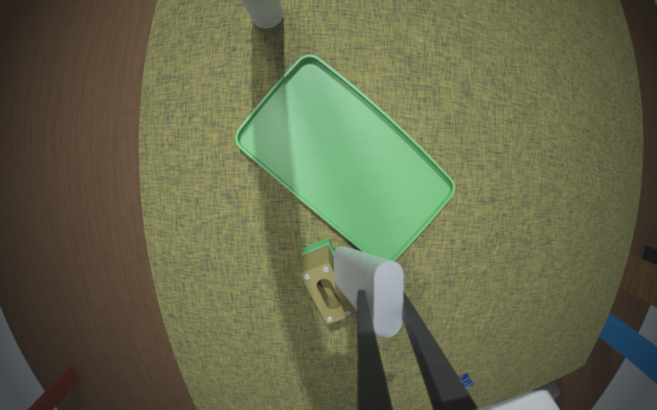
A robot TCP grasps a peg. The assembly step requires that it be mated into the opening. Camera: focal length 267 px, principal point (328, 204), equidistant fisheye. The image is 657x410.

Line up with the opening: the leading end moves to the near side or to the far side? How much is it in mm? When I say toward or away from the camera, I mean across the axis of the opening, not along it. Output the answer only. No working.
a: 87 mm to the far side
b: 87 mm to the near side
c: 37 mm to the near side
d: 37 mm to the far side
d
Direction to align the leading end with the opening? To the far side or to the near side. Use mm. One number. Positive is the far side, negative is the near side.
37
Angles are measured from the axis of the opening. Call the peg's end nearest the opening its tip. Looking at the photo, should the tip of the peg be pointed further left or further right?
It should be pointed further right.
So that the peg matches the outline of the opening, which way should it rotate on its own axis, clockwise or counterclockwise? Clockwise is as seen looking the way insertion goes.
Counterclockwise
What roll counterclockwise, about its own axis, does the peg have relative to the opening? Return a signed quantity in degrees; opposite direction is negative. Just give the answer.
-24
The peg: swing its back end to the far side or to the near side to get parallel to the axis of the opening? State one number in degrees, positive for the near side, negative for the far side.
-15
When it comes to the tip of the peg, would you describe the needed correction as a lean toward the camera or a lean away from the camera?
Toward
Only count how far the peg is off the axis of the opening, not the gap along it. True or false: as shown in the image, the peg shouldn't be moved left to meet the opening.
False
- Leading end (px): (341, 266)
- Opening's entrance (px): (328, 295)
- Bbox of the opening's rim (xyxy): [316, 279, 340, 310]
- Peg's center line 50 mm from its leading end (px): (354, 276)
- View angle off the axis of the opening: 30 deg
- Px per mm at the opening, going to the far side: 0.8
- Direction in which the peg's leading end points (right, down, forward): [-0.13, 0.09, 0.99]
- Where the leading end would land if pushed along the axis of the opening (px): (341, 261)
